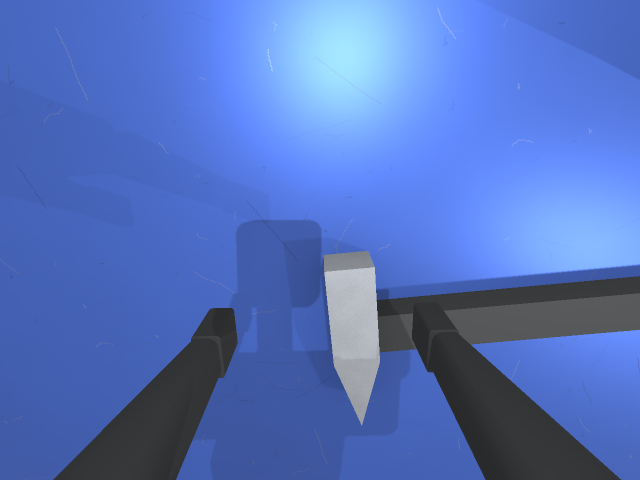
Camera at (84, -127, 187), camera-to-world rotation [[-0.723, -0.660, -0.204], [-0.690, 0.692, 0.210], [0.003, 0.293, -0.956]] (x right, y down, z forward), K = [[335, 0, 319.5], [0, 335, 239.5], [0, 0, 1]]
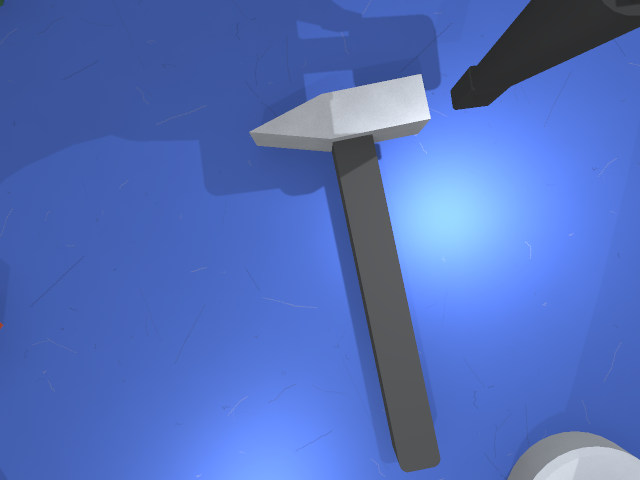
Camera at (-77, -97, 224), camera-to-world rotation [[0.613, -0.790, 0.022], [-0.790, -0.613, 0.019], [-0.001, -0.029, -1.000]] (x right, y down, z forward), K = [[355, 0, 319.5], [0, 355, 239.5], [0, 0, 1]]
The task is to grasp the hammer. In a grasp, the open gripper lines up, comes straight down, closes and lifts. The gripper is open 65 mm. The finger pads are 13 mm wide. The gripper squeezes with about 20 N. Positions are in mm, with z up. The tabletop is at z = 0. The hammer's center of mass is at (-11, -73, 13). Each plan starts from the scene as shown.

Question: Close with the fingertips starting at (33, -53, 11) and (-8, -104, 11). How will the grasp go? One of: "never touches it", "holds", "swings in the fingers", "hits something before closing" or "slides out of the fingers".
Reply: holds

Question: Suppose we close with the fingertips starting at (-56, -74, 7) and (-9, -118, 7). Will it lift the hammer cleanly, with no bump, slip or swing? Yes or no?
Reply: Yes
